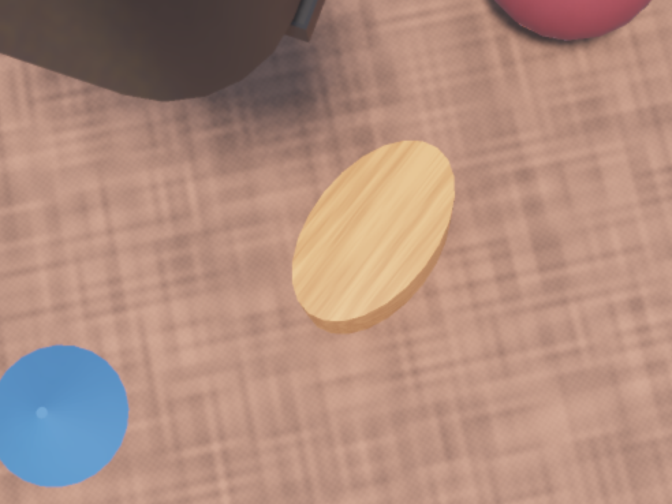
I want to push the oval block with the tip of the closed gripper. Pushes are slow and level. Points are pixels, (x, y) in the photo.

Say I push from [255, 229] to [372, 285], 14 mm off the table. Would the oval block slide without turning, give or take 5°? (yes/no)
no

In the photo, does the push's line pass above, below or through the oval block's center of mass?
Below it

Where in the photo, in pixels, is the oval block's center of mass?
[375, 240]

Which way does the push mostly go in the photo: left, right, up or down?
right
